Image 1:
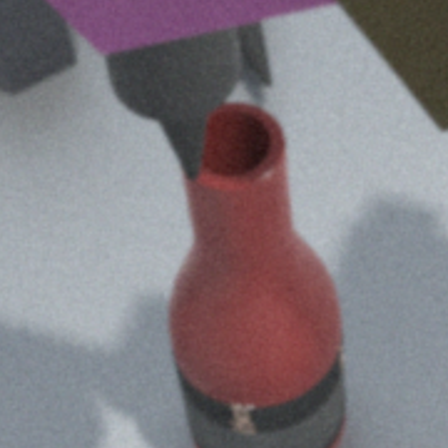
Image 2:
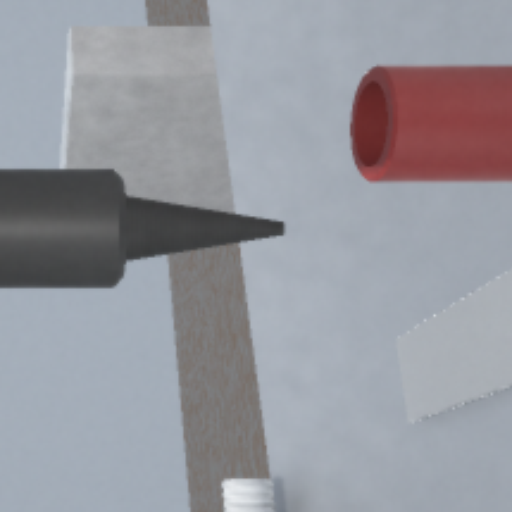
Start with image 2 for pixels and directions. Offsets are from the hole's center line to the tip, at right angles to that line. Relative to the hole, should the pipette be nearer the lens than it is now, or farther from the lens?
Farther

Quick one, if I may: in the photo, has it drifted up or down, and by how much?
Down, 12.4 mm

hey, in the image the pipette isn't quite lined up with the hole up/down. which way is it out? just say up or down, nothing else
down
